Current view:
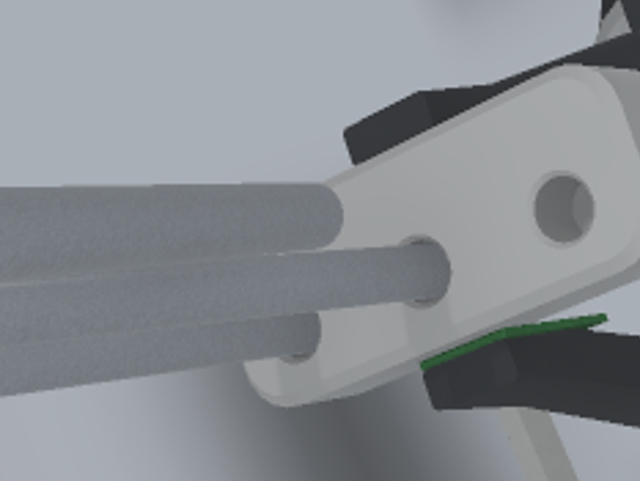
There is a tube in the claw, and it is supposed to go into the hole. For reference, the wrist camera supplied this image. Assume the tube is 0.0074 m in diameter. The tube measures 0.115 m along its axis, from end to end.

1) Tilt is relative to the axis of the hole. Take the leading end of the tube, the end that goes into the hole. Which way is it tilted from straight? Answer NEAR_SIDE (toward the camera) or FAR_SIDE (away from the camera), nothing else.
FAR_SIDE

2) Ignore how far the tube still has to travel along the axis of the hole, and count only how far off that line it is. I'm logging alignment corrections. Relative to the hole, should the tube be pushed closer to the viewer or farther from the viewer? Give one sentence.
It should be pushed closer to the viewer.
